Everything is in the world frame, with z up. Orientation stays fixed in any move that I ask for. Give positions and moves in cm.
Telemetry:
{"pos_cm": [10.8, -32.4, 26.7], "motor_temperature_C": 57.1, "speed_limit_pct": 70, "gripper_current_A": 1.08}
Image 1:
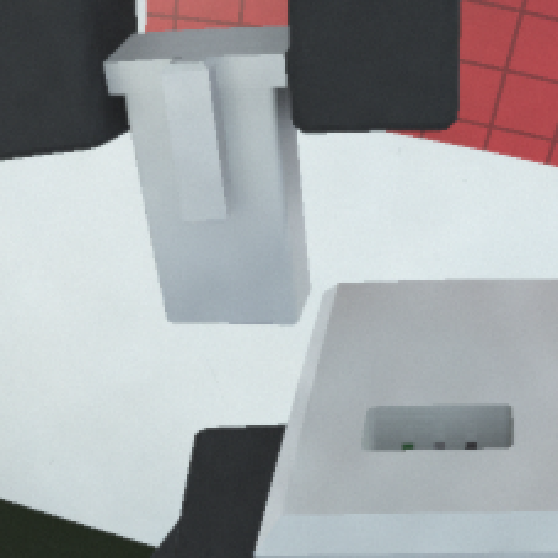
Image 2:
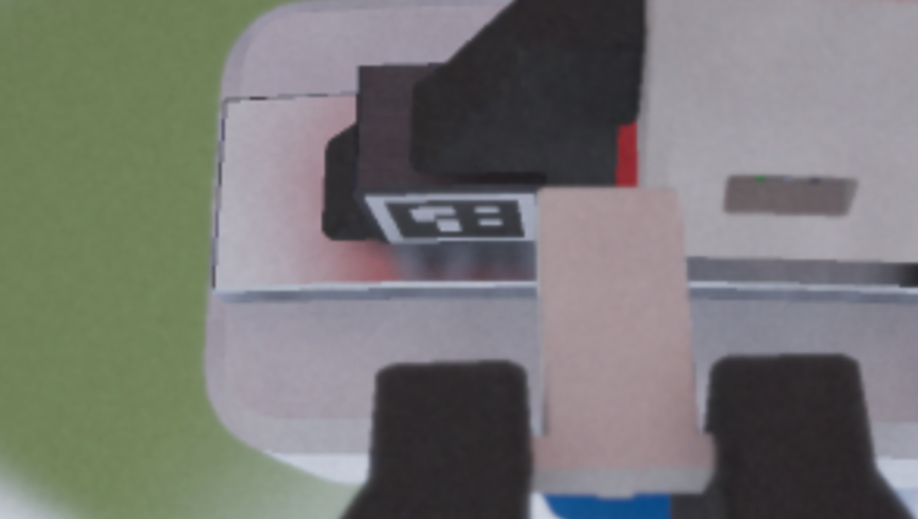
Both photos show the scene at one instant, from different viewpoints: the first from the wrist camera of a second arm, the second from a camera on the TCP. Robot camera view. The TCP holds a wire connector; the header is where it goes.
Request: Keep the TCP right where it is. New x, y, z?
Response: [10.8, -32.4, 26.7]
